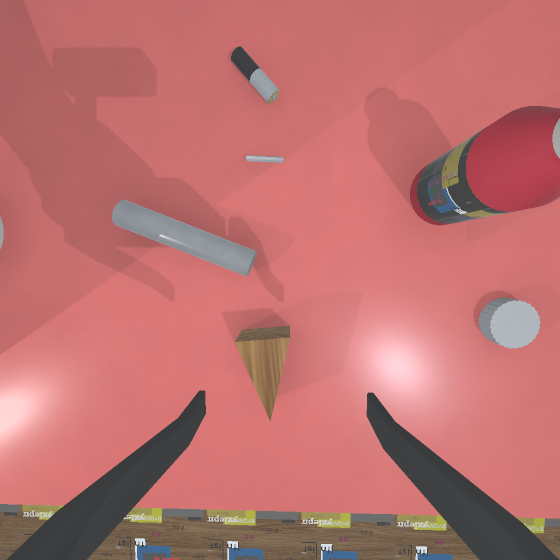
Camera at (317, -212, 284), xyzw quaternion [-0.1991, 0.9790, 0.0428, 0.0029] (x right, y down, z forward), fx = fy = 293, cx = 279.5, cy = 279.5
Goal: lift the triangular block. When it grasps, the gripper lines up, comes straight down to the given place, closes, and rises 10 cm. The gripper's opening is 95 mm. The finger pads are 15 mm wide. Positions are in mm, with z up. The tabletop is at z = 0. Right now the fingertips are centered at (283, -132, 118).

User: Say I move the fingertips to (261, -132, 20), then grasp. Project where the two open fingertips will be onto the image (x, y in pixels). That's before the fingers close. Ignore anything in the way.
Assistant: (257, 359) and (360, 360)

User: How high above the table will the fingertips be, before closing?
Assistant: 20 mm

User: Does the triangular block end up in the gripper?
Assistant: No.
